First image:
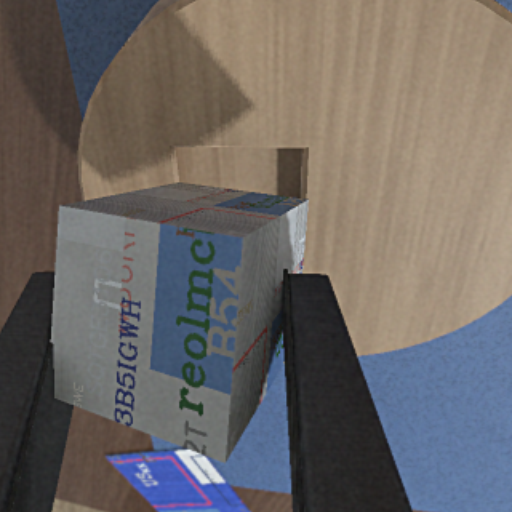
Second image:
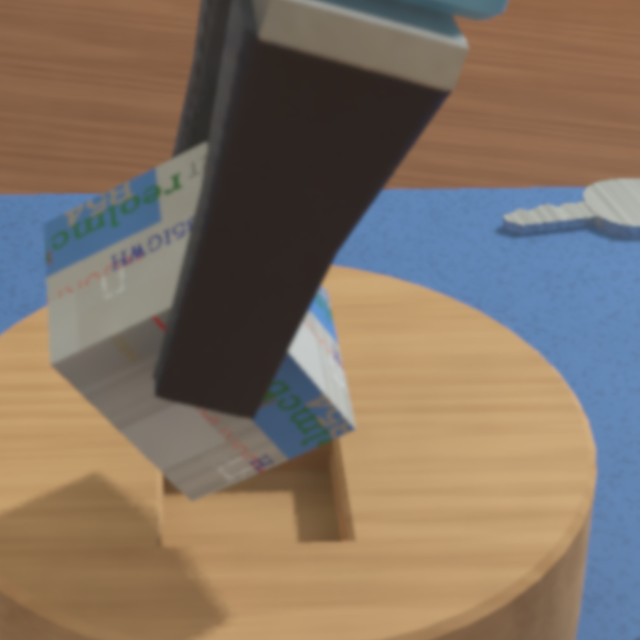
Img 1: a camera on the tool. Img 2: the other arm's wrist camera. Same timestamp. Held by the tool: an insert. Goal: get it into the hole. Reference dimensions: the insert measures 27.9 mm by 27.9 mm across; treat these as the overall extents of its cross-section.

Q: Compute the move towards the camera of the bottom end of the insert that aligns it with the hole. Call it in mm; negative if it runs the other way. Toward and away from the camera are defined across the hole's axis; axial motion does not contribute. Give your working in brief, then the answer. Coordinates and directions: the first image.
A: The first image: leading end at x=235, y=257, hole at x=239, y=200
The second image: leading end at x=261, y=394, hole at x=251, y=482
Let g be the gap along the axis, d the offset away from the first image's camera, and s the offset to the right in the first image
s ≈ 0.3 mm
In the first image it looks 11.6 mm out along the axis: 0.63 g + 0.78 d = 11.6
In the second image it looks 13.3 mm out along the axis: 0.79 g - 0.04 d + 0.61 s = 13.3
Solving: g = 16.7 mm, d = 1.4 mm
Final answer: 1.4
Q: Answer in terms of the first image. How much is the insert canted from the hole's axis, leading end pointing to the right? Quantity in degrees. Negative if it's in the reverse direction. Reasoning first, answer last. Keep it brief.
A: Leading end at x=235, y=257
30 mm back along its center line: x=165, y=304
If it were straight, that would be at x=219, y=400
The difference has a component of 62.7 px to the left
At about 6.62 px/mm, that's 62.7 / 6.62 = 9.5 mm
Its back end leans asin(9.5 / 30) = 18° that way, so its leading end points to the right
Final answer: 18
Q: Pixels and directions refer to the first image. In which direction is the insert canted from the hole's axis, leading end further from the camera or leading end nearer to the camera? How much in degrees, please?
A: 29 deg further
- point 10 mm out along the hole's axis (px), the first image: x=236, y=230
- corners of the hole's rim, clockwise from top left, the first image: x=174, y=149, x=303, y=150, x=300, y=248, x=186, y=243
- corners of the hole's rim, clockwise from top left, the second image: x=161, y=431, x=331, y=427, x=348, y=537, x=162, y=542
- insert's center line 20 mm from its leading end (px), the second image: x=196, y=322
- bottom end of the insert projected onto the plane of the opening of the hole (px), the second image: x=260, y=481
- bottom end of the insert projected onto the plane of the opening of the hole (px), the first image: x=240, y=206
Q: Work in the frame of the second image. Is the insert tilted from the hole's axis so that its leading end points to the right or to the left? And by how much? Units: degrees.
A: 29 deg right
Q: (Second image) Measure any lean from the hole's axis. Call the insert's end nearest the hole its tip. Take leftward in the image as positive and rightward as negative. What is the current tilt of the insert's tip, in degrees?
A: -29°
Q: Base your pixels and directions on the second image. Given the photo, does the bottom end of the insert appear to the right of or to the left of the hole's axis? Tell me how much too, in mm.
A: 1.5 mm right
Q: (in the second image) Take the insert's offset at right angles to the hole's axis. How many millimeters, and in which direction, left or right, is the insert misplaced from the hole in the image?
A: 1.5 mm, right
